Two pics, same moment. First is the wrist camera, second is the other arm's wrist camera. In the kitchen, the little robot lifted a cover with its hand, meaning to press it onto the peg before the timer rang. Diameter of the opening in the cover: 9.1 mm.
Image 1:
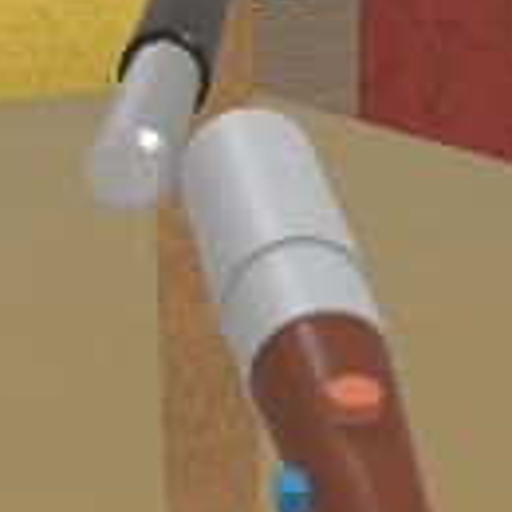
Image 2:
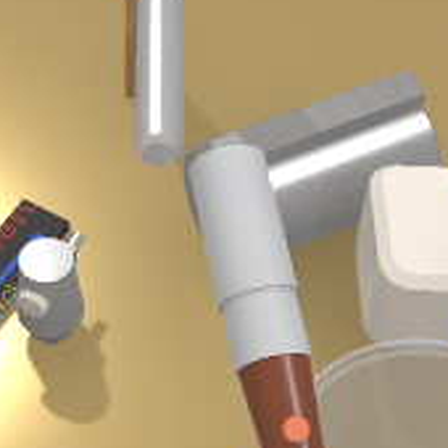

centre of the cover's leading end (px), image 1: (246, 171)
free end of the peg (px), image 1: (129, 174)
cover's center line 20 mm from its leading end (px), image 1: (286, 281)
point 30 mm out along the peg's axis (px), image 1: (95, 270)
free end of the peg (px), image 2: (159, 154)
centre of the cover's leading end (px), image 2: (226, 162)
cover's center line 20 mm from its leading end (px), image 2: (252, 276)
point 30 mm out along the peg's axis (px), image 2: (159, 313)
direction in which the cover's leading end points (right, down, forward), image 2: [-0.18, -0.85, 0.50]
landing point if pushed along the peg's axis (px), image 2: (225, 153)
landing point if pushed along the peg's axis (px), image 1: (247, 166)
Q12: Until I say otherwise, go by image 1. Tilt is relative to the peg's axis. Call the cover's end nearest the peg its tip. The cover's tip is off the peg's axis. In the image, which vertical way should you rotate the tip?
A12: Down
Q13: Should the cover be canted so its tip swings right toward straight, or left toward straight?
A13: Right
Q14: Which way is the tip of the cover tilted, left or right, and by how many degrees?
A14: Left, 10.6 degrees
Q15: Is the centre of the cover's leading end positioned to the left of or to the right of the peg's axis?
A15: right
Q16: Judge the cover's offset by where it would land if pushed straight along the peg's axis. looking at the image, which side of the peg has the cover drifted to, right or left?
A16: right
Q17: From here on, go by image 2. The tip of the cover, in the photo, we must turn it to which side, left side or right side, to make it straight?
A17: right
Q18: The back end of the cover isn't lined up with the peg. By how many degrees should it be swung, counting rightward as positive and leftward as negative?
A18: -9.9°
